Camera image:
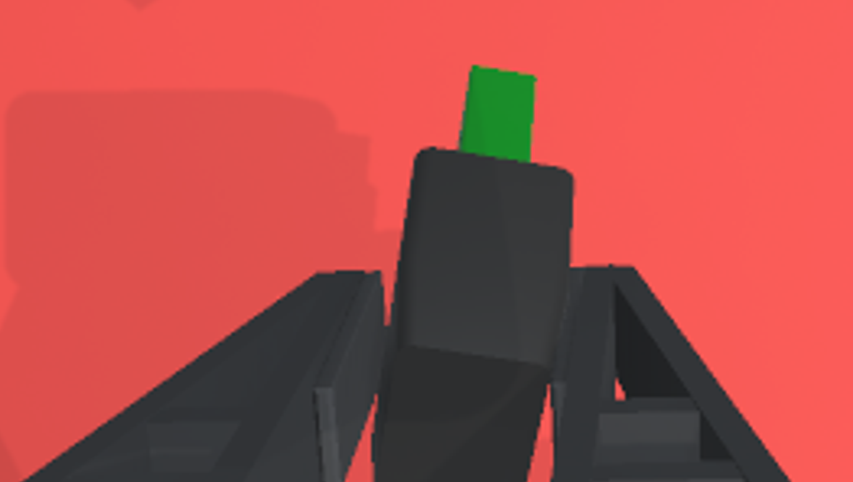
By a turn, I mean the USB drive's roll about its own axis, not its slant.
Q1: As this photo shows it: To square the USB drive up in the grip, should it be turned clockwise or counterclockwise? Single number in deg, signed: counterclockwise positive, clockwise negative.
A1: 13
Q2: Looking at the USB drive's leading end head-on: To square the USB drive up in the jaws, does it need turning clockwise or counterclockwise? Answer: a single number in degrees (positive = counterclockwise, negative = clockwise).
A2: -13
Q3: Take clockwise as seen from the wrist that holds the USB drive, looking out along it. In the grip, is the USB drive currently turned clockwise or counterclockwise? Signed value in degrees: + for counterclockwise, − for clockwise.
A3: -13
